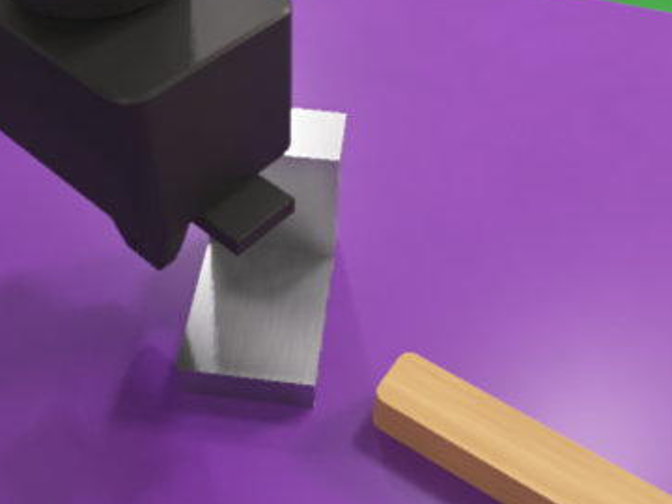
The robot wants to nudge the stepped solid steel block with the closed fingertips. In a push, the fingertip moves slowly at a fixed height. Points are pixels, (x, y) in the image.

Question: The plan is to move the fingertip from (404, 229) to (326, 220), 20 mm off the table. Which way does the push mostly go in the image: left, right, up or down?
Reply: left

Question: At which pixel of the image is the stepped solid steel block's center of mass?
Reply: (269, 240)

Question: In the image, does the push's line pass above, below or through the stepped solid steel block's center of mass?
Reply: Above it

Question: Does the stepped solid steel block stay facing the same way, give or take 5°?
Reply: No
